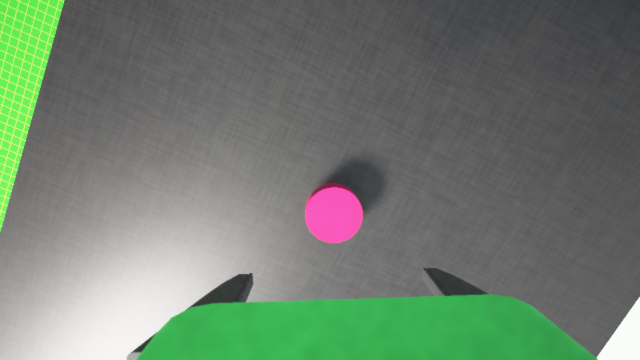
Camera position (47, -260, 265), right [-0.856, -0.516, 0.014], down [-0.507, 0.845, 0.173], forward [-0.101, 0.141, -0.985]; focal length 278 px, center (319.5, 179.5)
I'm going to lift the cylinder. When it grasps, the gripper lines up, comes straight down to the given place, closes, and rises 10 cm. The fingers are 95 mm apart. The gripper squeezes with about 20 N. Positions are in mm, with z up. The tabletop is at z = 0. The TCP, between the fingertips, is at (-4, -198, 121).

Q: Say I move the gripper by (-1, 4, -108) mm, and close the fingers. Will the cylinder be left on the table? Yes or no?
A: No
